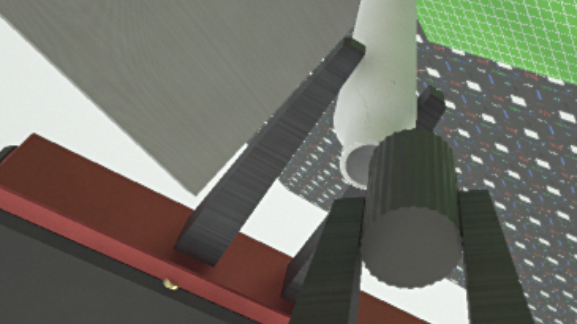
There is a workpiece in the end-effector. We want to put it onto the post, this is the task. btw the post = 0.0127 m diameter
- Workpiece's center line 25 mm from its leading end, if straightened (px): [411, 247]
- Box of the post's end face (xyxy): [339, 140, 399, 190]
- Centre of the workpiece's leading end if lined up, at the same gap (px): [369, 167]
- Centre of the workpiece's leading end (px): [412, 165]
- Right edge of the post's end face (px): [399, 166]
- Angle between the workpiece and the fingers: 0 degrees
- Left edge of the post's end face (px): [339, 164]
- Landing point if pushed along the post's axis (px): [412, 164]
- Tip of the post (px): [369, 165]
